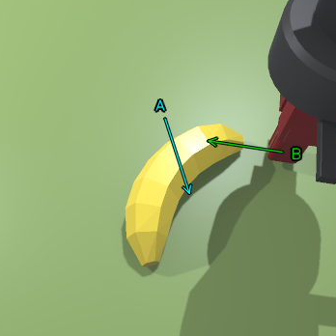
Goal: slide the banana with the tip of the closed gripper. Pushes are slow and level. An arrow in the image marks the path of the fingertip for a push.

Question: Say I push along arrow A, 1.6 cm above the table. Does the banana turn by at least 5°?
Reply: Yes.
